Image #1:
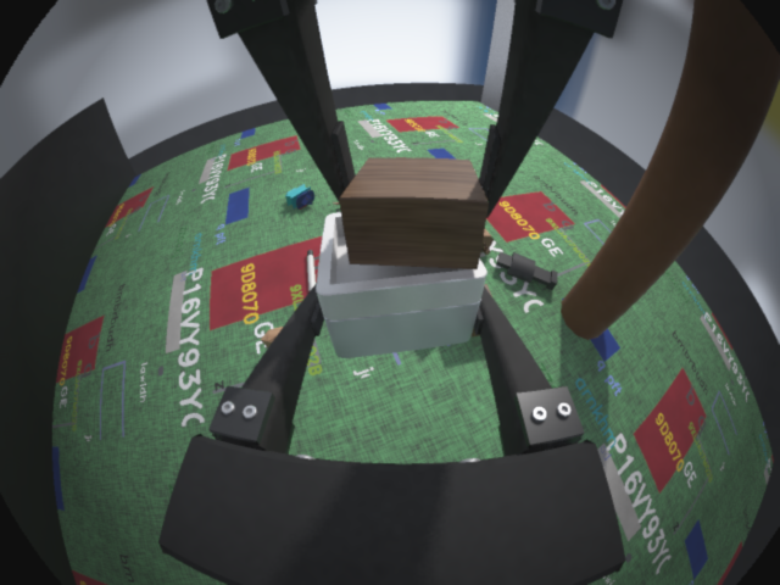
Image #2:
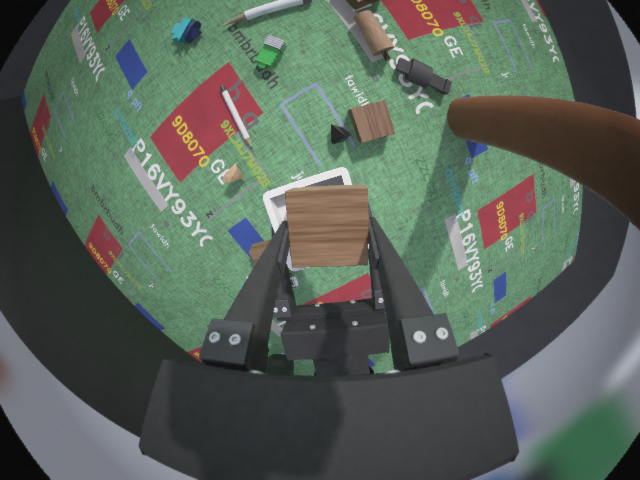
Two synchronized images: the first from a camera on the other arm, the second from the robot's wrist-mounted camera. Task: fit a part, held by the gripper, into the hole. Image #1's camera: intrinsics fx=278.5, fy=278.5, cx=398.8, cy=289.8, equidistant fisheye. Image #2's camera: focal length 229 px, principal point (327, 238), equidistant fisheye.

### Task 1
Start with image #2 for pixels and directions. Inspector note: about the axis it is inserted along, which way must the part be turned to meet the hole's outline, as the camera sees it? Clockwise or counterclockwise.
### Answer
counterclockwise
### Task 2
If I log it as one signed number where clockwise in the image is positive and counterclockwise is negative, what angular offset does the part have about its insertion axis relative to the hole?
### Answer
15°
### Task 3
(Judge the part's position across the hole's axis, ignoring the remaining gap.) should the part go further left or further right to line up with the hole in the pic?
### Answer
further left
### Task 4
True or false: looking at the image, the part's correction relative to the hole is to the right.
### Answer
False
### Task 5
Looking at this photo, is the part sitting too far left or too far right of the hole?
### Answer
It's sitting too far right.
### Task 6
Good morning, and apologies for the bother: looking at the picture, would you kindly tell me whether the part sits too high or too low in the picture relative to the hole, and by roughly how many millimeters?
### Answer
Too high, by 2 mm
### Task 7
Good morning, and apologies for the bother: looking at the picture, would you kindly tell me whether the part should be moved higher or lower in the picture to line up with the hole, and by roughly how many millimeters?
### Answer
Lower, by 2 mm
